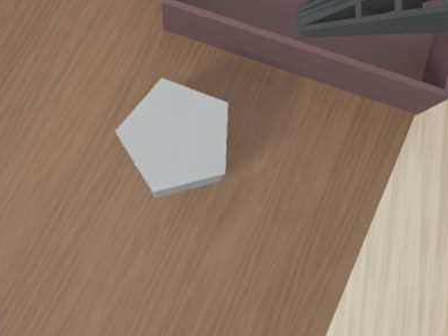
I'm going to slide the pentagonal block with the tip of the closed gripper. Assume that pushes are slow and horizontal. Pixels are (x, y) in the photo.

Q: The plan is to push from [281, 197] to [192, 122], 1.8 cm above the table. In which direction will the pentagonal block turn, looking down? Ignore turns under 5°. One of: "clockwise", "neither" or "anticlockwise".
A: anticlockwise
